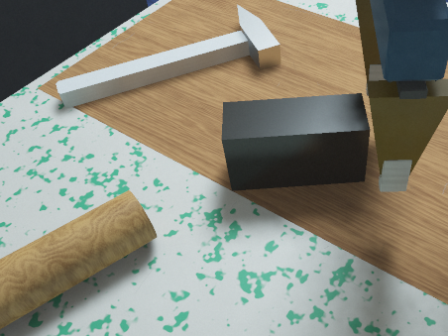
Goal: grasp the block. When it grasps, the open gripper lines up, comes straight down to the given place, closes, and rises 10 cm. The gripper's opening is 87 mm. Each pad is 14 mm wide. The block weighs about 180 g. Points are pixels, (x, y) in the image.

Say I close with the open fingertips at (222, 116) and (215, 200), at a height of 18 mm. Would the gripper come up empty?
No
